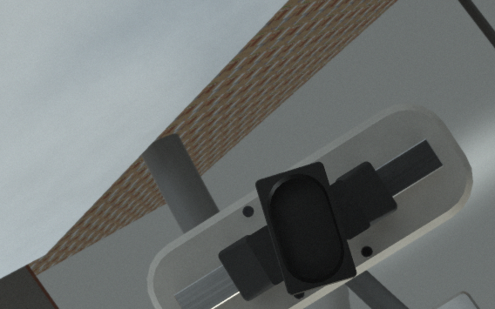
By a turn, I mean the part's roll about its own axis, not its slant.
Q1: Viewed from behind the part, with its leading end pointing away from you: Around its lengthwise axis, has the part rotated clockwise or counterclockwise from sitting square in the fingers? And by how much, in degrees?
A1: Counterclockwise, 15°
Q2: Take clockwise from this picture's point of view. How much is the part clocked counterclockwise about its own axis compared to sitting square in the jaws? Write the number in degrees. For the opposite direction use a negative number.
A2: -15
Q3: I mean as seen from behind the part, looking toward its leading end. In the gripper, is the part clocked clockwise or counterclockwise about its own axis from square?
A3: Counterclockwise
